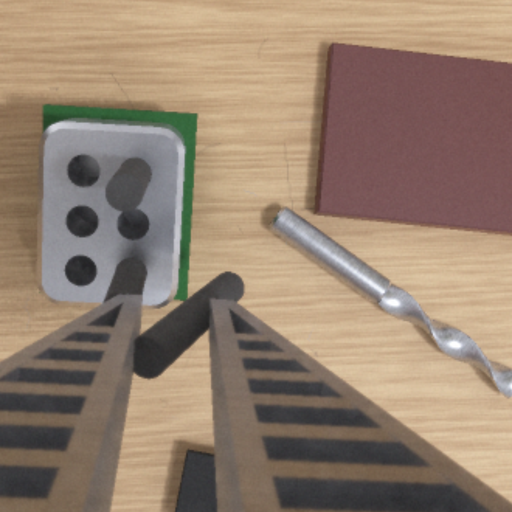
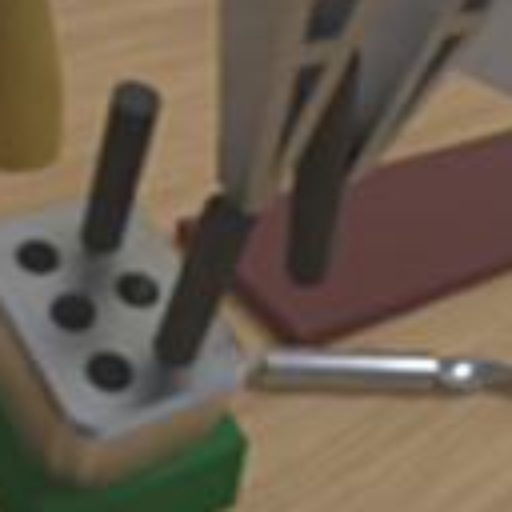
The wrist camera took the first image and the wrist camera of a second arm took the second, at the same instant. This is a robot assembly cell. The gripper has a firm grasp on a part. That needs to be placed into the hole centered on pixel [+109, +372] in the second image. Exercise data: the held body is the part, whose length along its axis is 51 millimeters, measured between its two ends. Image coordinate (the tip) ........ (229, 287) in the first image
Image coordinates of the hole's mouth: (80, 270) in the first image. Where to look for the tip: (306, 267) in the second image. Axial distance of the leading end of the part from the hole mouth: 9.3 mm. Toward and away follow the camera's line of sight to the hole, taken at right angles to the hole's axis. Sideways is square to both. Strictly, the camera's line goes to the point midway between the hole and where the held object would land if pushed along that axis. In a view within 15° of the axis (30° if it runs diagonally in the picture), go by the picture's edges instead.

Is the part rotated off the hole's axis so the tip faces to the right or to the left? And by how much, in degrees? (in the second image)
11° right
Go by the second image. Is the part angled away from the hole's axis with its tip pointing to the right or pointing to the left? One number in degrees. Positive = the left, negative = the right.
-11
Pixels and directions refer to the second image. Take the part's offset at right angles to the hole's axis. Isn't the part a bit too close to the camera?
No
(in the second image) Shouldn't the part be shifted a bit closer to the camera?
Yes
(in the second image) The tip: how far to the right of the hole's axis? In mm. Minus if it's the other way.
22.2
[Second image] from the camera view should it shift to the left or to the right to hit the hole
to the left
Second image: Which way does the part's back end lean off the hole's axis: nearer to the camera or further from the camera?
nearer
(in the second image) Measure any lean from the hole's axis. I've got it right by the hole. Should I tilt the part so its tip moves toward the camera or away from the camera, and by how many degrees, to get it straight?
Tip toward the camera, 16°
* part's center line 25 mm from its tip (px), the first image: (194, 316)
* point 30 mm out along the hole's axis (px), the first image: (61, 305)
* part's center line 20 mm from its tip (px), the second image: (315, 199)
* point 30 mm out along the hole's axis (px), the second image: (151, 245)
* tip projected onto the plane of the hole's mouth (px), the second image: (289, 302)
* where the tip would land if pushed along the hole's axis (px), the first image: (227, 277)
